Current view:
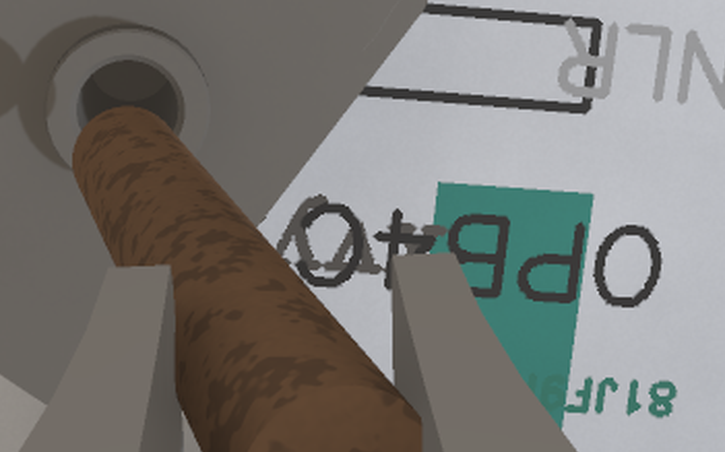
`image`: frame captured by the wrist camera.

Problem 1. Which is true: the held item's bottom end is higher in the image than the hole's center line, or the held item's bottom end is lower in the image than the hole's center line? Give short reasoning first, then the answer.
Tip at (125, 158), hole at (127, 111)
Gap along the axis ≈ 17.0 mm
Pushed straight in, it lands at (127, 125)
Its miss has a component of 14.6 px toward the bottom of the picture
Scale that way ≈ 7.4 px/mm
Offset = 14.6 / 7.4 = 2.0 mm
Answer: Lower
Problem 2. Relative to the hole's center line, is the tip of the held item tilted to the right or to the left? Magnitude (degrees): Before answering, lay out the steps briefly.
Tip at (125, 158)
50 mm back along its center line: (215, 297)
If it were straight, that would be at (115, 312)
The difference has a component of 100.3 px to the right
At about 12.08 px/mm, that's 100.3 / 12.08 = 8.3 mm
Its rear end leans asin(8.3 / 50) = 10° that way, so its tip points to the left
Answer: 10° left
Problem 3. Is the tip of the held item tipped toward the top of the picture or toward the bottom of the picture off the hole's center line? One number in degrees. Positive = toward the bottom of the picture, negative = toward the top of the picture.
1
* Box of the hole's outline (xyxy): [76, 61, 178, 160]
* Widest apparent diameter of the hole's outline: 102 px
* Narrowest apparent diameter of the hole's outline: 99 px
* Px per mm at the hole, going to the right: 7.6
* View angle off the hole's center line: 13°
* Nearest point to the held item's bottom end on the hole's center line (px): (125, 142)
